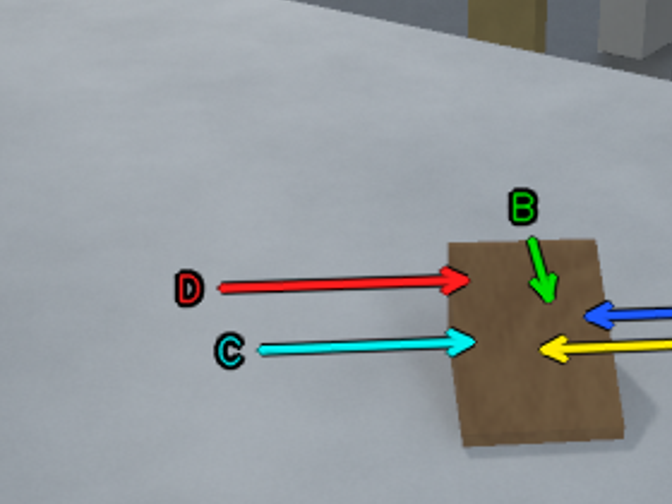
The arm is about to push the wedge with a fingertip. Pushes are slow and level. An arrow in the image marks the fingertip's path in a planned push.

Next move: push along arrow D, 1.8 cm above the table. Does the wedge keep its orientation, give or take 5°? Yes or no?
No

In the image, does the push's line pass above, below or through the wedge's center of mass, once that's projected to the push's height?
Above it

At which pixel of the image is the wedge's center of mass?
(528, 338)

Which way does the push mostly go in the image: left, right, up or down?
right

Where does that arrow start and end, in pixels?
From (222, 288) to (464, 280)
